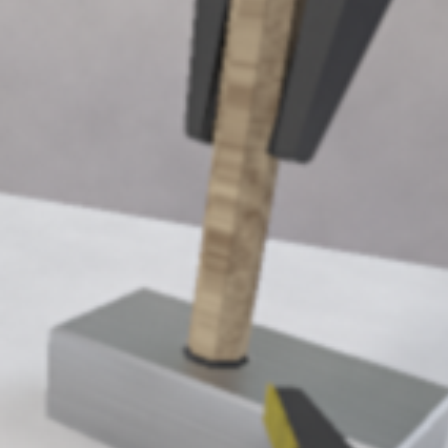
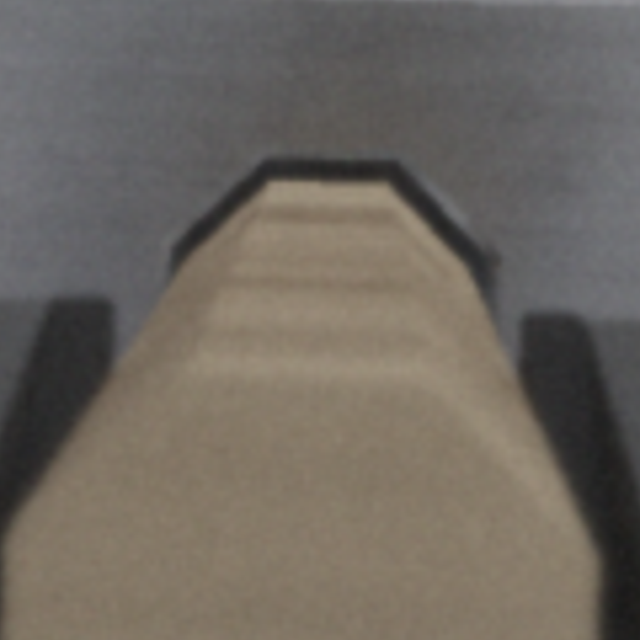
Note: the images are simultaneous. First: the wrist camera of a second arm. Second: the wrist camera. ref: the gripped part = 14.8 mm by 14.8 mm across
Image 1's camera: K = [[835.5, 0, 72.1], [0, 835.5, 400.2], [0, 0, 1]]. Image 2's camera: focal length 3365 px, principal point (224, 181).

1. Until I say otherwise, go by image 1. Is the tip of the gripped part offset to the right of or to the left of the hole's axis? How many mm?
Right, 0.1 mm
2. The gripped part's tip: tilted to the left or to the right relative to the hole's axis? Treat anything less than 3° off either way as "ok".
ok
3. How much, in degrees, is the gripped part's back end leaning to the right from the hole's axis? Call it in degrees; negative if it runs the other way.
0
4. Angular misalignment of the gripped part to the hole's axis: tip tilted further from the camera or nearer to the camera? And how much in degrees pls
0°
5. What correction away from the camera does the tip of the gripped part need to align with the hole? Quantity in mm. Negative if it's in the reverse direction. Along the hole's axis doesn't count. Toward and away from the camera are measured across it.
0.0
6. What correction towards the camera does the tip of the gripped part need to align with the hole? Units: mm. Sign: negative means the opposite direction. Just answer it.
0.0
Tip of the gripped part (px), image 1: (217, 347)
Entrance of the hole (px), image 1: (215, 353)
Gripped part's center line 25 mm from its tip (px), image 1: (230, 258)
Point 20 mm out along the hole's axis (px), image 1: (225, 283)
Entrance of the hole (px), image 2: (327, 319)
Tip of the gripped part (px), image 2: (324, 323)
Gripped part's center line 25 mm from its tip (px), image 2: (320, 374)
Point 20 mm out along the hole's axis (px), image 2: (327, 358)
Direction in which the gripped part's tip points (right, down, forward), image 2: [0.04, -0.05, 1.00]
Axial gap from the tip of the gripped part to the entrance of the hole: 1.7 mm
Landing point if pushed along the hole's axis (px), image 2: (324, 320)
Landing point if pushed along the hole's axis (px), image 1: (216, 353)
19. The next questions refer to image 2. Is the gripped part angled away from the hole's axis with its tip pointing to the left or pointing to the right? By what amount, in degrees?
0°
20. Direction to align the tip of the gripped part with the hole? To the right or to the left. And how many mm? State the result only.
Right, 0.1 mm
